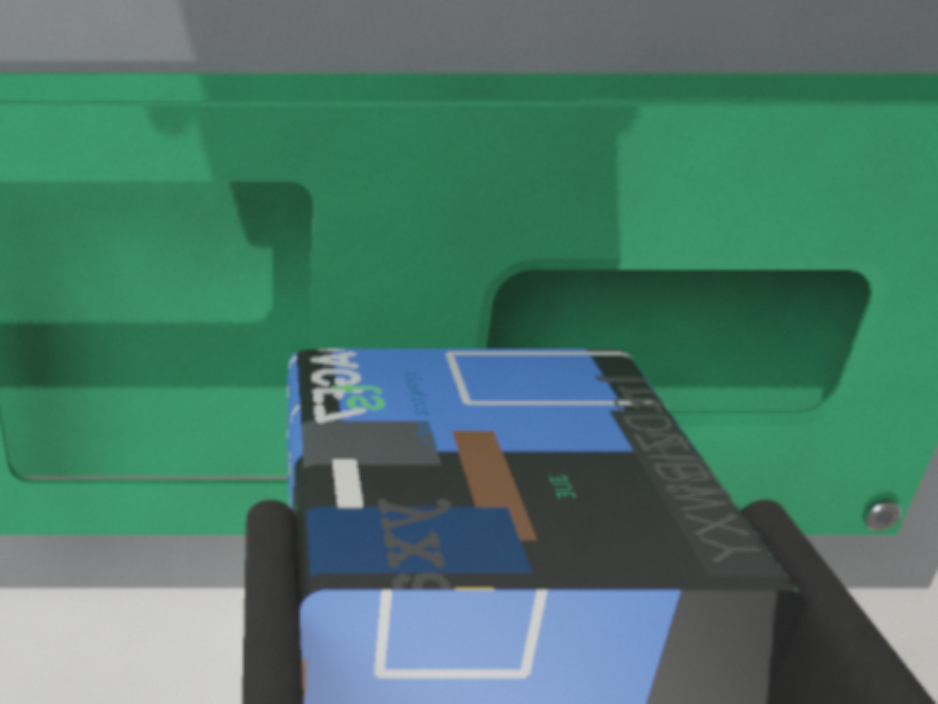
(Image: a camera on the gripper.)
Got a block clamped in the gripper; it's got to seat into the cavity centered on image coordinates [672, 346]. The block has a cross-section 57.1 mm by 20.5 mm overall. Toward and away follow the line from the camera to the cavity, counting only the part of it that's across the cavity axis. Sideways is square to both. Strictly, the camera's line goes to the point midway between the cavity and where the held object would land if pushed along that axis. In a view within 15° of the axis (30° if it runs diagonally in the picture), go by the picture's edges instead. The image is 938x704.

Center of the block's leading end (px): (455, 405)
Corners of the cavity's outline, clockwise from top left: (498, 271), (885, 271), (831, 415), (477, 415)
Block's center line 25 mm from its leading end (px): (481, 482)
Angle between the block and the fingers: 0 degrees
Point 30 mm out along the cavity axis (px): (742, 432)
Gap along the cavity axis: 5.3 mm
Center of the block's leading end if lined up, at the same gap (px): (683, 359)
